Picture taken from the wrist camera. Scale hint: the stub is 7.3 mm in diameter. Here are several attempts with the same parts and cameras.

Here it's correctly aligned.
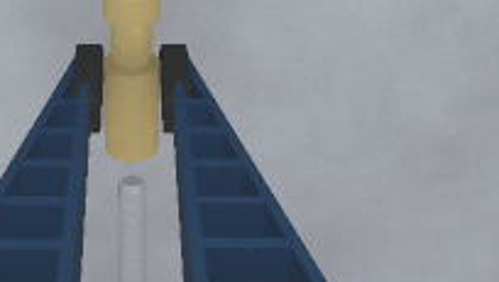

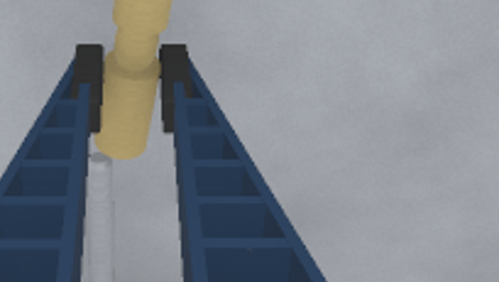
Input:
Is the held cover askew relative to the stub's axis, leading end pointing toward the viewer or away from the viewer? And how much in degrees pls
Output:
away, 1 degree
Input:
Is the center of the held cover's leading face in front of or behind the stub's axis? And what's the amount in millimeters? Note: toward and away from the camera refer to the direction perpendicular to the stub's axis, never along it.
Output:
in front, 0.4 mm
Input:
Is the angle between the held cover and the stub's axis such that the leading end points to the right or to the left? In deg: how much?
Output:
left, 8 degrees
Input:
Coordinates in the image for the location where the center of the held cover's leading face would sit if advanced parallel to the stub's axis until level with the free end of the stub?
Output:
(120, 158)

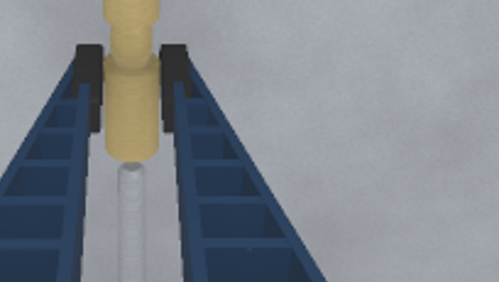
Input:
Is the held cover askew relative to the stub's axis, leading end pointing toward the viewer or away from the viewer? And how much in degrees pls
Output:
0 degrees
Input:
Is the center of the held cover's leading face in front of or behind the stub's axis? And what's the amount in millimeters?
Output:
in front, 0.1 mm
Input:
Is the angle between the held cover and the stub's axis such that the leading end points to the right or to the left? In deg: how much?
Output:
0 degrees
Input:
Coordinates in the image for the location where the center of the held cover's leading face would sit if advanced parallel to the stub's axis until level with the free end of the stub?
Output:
(131, 166)

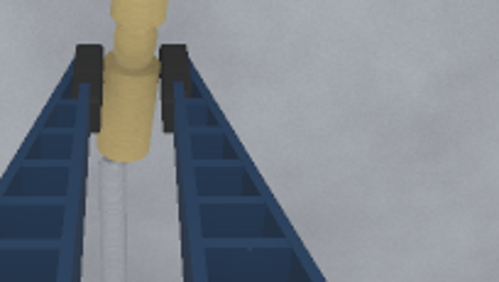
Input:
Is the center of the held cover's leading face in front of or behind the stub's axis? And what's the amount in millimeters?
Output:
in front, 3.7 mm
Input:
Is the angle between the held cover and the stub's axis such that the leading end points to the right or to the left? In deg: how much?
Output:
left, 6 degrees
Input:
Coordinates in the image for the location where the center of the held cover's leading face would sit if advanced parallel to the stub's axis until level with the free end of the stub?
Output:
(122, 166)
